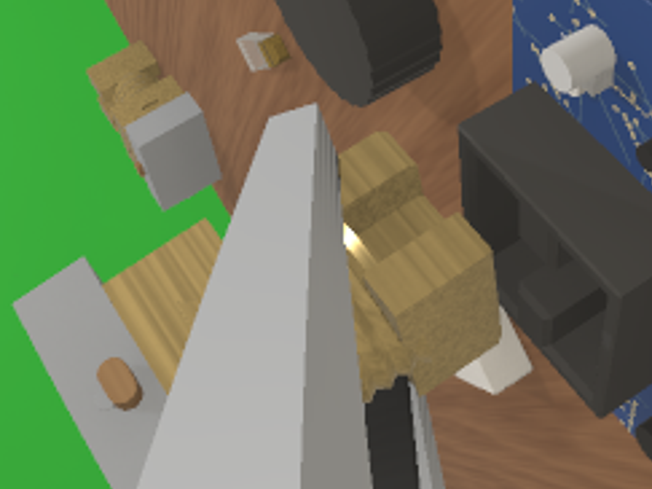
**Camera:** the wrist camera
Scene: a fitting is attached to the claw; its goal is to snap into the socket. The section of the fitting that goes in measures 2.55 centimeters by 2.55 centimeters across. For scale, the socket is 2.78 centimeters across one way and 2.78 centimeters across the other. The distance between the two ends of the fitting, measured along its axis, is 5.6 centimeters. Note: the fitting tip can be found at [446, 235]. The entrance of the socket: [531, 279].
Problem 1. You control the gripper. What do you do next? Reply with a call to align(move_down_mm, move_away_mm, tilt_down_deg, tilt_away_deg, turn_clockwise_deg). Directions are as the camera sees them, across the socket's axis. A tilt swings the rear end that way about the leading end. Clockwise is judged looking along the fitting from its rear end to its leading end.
align(11.4, -6.4, -2, -4, -1)
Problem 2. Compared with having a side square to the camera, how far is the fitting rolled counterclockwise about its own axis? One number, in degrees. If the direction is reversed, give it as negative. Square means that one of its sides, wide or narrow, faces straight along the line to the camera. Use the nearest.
29
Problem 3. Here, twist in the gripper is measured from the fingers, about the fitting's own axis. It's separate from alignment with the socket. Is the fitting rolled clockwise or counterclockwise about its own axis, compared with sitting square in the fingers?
clockwise
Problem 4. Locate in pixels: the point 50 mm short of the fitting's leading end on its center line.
[149, 432]
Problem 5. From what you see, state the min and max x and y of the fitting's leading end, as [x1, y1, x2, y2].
[390, 143, 501, 326]
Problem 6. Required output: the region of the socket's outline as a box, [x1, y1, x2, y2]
[470, 166, 601, 387]
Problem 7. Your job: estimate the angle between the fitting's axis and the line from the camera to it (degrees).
76 degrees
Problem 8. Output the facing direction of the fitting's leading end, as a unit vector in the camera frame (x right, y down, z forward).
[0.82, -0.55, 0.19]
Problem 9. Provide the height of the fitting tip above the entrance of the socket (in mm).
5.1 mm
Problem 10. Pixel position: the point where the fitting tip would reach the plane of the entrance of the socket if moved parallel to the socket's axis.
[475, 218]
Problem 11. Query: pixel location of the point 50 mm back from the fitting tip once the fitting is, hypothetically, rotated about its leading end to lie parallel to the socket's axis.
[141, 422]
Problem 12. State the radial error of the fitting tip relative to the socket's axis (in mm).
13.1 mm
